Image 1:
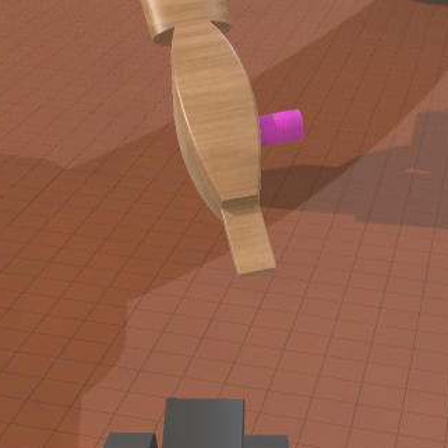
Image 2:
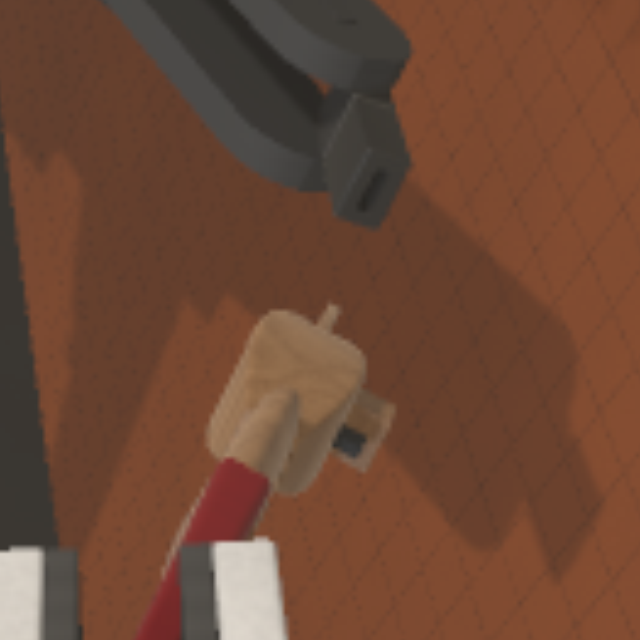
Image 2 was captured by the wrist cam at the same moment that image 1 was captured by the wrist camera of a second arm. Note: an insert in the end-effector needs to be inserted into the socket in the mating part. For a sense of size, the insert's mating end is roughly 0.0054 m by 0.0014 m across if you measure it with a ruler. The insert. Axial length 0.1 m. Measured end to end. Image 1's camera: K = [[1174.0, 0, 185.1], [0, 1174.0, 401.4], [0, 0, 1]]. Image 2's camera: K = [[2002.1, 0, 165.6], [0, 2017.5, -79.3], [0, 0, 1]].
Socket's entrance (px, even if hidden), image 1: (205, 413)
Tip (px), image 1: (257, 273)
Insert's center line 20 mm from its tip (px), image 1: (226, 157)
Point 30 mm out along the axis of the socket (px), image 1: (213, 270)
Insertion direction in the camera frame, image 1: [-0.05, 0.68, -0.73]
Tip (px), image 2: (324, 328)
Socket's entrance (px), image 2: (373, 191)
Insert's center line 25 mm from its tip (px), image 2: (291, 390)
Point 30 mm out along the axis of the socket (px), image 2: (412, 344)
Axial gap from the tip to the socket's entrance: 21.5 mm
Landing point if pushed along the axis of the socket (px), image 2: (304, 219)
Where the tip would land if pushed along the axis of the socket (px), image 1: (256, 379)
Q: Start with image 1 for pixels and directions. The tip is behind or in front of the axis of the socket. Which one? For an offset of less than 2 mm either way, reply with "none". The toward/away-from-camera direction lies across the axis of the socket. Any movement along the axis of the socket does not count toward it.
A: In front
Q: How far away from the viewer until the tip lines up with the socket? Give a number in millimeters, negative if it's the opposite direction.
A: 6.0
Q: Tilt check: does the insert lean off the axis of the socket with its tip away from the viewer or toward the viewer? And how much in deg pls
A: 21 degrees away
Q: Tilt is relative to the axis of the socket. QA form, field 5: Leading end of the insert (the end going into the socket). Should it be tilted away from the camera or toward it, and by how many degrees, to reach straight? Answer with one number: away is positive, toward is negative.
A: -21°
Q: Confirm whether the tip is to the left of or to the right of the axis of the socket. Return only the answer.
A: Right
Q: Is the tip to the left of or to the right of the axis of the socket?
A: Right
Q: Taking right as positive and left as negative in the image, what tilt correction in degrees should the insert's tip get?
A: -14°
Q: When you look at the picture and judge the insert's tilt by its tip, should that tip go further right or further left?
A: The tip should go further left.
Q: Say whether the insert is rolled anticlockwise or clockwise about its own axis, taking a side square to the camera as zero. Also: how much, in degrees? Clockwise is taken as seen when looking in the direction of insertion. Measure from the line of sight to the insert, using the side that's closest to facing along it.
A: 10 degrees anticlockwise
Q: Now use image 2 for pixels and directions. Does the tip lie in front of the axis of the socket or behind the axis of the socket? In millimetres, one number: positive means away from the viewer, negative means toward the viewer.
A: 1.8
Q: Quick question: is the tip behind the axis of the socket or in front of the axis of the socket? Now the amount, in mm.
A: 1.8 mm behind
